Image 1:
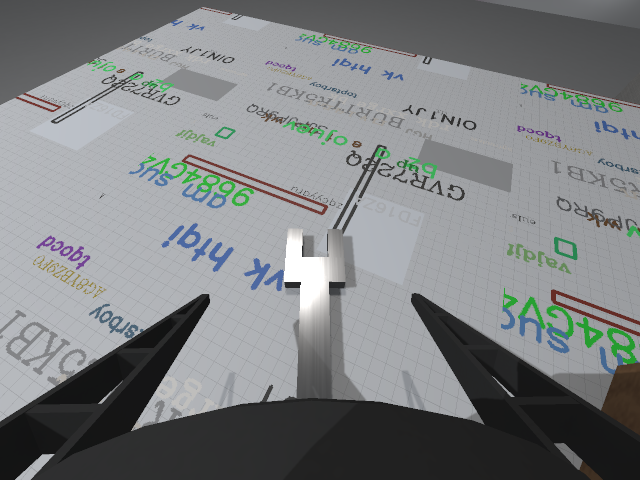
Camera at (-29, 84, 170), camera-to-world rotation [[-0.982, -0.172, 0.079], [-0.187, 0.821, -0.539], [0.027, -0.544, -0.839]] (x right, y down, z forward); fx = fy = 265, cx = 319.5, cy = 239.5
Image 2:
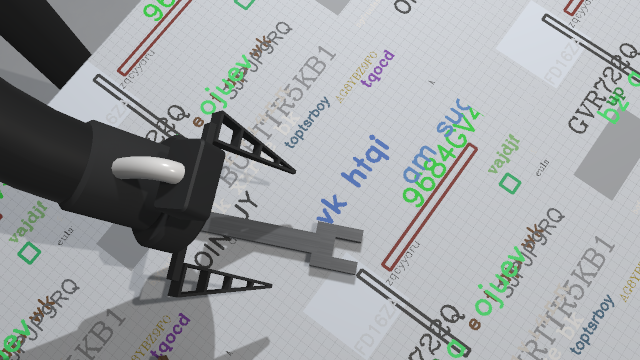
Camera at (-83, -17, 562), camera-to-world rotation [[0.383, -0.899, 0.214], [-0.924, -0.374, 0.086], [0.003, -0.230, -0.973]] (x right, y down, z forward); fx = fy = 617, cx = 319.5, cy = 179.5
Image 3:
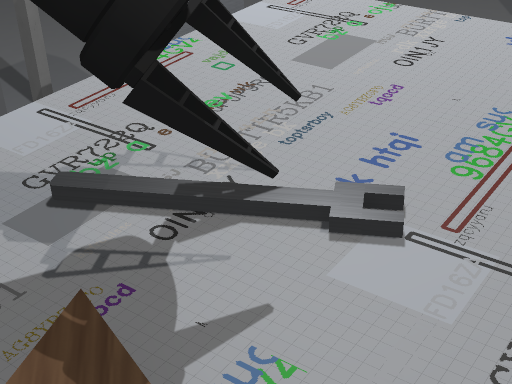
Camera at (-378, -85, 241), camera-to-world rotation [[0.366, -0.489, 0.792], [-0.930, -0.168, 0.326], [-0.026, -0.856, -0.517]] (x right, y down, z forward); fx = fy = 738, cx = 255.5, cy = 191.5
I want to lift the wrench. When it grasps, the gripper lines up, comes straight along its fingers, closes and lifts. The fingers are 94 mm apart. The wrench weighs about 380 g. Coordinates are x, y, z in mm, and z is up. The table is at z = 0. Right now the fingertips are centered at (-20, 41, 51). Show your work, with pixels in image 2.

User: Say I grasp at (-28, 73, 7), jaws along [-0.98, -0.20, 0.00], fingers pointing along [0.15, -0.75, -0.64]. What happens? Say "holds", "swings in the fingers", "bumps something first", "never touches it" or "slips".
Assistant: Open fingertips: (238, 281) and (260, 180)
Their height above the table: 7 mm
Way in: clear.
The fingers overlap it by 9 mm from their tips.
Width at the pads: 17 mm
Once gripped, the pads press on it head-on.
Weight: about 380 g
Center of mass: (251, 230)
The pads can hold that.
Answer: holds
